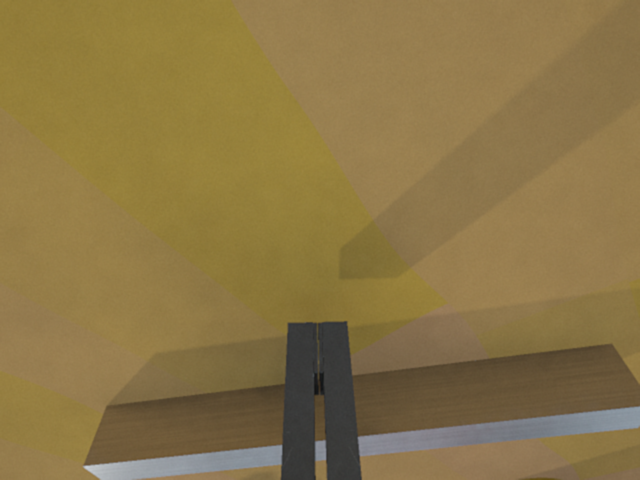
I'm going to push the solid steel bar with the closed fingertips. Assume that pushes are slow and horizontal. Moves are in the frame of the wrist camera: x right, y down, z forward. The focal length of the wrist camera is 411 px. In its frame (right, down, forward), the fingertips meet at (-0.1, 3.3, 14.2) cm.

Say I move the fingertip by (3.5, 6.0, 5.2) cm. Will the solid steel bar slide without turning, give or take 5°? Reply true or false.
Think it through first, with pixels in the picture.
The push goes from (317, 334) to (392, 435).
In the picture, it goes mostly down.
The center of mass is at (348, 415).
The push's line passes right of the center of mass.
Pushing down, right of the center of mass, turns it clockwise.
Answer: false
